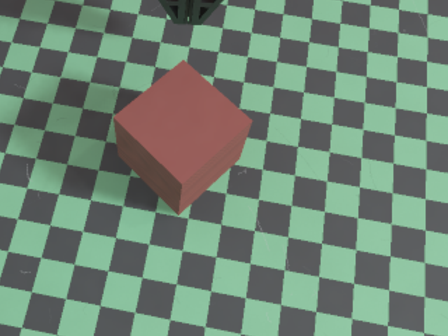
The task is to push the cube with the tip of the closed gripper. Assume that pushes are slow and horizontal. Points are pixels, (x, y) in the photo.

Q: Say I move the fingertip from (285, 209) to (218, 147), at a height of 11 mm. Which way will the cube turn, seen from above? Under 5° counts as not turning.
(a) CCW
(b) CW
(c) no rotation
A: a
